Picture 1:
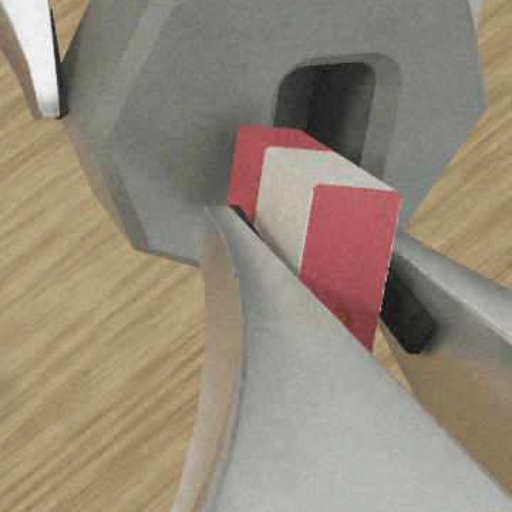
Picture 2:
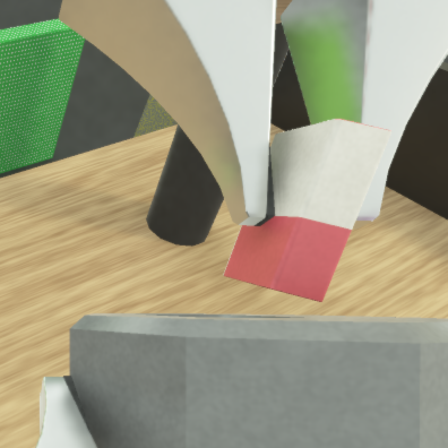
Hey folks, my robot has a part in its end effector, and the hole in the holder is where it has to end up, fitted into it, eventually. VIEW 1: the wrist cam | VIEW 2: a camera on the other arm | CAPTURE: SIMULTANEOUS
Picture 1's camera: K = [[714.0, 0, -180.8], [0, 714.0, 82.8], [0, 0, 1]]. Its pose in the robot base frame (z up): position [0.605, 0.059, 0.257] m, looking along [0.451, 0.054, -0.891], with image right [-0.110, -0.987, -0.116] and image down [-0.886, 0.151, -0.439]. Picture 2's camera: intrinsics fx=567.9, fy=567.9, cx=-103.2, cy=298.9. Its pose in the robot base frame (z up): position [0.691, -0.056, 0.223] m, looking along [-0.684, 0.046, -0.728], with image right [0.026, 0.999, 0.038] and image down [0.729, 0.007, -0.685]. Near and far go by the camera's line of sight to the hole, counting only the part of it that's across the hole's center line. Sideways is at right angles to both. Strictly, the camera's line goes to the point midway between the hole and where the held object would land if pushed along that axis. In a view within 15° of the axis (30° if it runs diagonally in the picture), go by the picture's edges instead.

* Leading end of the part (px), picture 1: [260, 191]
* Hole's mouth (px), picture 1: [327, 147]
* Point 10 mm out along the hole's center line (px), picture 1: [381, 182]
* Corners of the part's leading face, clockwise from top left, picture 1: [238, 124], [303, 129], [283, 256], [220, 249]
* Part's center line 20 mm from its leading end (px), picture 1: [322, 251]
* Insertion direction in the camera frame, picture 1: [0.00, -0.35, 0.94]
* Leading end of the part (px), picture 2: [267, 287]
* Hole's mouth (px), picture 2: [208, 315]
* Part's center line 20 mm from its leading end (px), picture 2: [315, 164]
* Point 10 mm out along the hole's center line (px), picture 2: [208, 251]
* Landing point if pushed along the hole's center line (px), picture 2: [267, 315]
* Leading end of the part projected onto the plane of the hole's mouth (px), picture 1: [242, 175]
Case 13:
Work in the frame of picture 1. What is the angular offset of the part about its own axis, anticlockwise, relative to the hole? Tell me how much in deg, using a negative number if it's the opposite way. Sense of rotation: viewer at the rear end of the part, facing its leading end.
-5
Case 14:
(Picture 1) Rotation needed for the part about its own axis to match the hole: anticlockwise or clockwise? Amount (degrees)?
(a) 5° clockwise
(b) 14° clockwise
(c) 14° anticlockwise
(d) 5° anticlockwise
d
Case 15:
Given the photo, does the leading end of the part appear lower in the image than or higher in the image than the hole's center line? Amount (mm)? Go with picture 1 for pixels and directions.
Lower, 9.6 mm
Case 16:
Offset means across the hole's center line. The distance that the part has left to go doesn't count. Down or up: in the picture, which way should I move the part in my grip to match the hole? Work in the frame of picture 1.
up
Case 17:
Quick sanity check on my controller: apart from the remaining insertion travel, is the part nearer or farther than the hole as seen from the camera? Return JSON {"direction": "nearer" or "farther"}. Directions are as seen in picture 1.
{"direction": "nearer"}
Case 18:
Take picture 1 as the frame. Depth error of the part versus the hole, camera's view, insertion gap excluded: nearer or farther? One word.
nearer
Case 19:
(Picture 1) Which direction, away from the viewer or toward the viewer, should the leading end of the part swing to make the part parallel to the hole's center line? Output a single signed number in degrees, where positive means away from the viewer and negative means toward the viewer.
-18
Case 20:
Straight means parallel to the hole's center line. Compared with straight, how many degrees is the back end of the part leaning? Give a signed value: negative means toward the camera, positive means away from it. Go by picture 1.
-18°
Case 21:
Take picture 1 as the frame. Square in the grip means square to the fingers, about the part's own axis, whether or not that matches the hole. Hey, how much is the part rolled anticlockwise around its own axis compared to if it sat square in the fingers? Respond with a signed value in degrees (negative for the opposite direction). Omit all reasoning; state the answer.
-1
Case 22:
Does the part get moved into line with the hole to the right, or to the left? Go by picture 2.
left
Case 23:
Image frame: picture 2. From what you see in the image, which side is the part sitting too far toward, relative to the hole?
The right
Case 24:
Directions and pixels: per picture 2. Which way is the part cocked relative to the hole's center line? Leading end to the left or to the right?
Left
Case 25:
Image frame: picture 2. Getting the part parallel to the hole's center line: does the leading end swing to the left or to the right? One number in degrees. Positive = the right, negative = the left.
18
